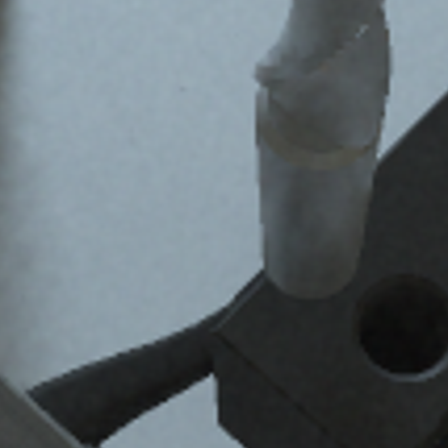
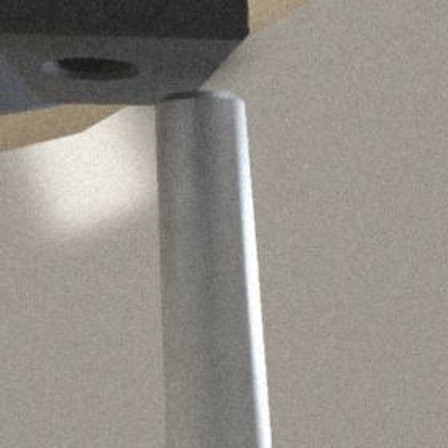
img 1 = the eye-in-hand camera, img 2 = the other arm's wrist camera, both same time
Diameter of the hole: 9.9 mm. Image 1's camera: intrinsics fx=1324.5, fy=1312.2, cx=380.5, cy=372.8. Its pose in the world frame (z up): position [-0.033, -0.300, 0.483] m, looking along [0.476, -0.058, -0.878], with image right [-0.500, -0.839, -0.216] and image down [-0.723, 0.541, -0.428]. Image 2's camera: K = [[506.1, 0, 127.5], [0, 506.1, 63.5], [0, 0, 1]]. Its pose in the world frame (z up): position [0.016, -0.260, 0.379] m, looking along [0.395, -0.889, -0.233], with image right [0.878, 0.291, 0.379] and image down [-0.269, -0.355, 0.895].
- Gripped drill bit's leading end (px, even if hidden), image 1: [310, 256]
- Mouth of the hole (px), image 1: [406, 327]
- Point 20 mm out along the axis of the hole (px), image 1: [435, 275]
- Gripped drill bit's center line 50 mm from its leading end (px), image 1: [325, 19]
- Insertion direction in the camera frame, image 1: [-0.11, 0.20, 0.97]
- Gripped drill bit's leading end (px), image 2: [198, 97]
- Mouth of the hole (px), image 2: [91, 70]
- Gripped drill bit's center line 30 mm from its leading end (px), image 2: [215, 406]
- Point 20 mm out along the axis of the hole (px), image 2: [84, 255]
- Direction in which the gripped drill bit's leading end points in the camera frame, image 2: [-0.02, -0.97, 0.24]
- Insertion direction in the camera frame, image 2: [0.02, -0.97, 0.24]
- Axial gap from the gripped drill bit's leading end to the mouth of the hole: 3.2 mm
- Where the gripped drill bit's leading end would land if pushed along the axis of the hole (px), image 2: [198, 69]
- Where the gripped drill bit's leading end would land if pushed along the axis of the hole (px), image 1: [308, 264]
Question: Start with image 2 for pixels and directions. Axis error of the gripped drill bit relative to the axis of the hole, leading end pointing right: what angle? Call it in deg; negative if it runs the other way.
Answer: -2
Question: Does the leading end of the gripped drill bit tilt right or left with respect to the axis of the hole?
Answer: Left
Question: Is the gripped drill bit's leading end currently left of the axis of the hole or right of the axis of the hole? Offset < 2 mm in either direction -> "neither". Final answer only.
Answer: Right
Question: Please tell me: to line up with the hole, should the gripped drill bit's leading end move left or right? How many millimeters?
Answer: Left, 12.0 mm
